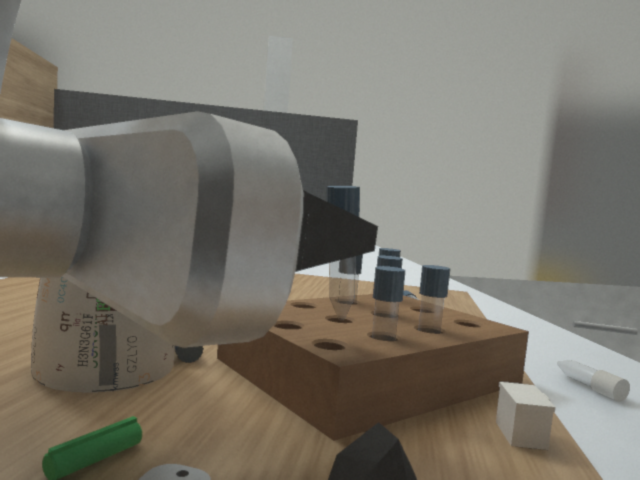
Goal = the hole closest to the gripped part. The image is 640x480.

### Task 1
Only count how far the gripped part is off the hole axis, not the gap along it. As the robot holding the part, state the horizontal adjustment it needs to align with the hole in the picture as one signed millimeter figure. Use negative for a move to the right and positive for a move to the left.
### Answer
+4.1 mm
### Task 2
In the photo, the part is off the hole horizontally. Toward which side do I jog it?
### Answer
The left side
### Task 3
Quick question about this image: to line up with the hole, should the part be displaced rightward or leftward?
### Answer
It should be displaced leftward.
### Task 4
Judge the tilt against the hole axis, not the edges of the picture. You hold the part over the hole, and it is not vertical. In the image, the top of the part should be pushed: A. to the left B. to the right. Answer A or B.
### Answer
B
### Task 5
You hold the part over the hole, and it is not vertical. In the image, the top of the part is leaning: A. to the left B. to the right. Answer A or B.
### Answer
A
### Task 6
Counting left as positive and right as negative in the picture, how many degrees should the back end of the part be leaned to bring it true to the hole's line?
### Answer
-4°
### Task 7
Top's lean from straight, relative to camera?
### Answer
4° toward the camera.
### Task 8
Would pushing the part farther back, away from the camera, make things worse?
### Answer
Yes
